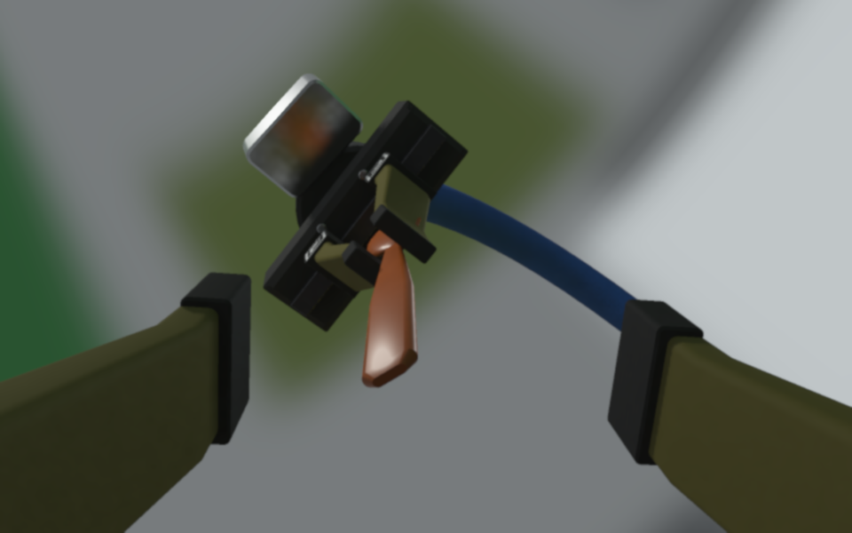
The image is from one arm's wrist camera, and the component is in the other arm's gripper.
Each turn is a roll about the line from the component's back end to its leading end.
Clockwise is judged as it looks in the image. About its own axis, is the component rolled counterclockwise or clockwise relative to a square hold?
Clockwise
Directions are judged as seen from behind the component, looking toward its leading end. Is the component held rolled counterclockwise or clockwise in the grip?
Counterclockwise
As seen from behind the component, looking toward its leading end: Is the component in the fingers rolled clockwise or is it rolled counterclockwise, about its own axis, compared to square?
Counterclockwise
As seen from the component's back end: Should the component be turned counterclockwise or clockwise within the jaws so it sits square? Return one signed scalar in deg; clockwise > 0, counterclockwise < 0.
+18
